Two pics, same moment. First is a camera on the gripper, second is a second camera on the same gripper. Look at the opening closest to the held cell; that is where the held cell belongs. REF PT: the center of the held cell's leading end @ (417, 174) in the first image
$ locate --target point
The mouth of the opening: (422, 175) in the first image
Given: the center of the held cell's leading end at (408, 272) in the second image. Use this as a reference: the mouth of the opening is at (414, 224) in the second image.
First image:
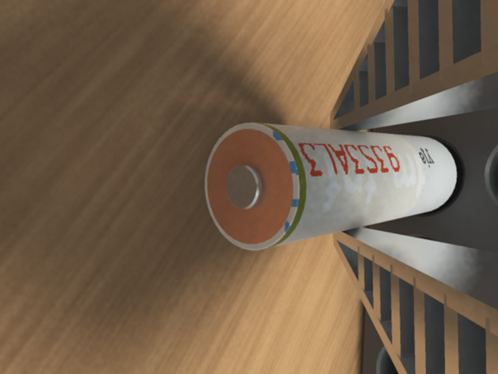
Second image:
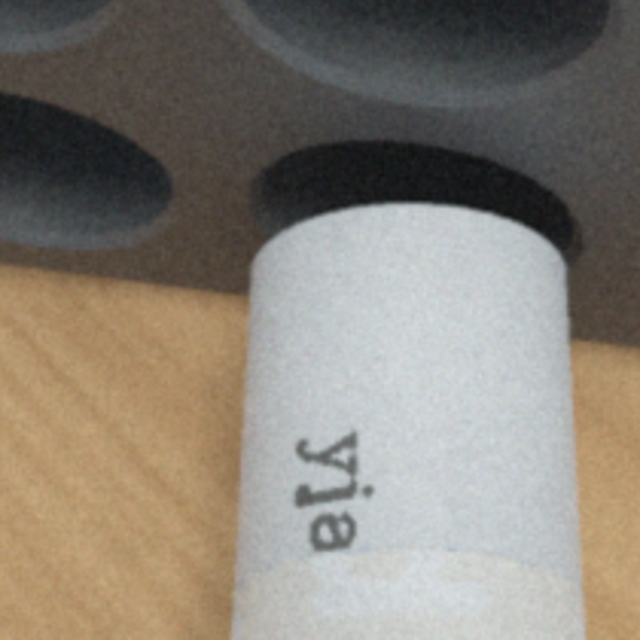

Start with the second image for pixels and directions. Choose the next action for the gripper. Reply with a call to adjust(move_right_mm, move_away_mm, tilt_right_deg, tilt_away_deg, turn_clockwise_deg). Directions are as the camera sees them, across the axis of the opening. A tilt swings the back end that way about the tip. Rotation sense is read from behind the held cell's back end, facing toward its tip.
adjust(-0.1, 0.2, -8, 1, 0)
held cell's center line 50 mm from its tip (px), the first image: (315, 181)
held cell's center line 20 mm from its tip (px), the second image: (408, 577)
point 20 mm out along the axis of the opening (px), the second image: (370, 515)
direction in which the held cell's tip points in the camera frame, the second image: [0.00, -0.80, 0.59]
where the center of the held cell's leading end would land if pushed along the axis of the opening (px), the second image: (415, 223)
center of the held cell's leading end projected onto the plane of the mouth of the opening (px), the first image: (422, 176)
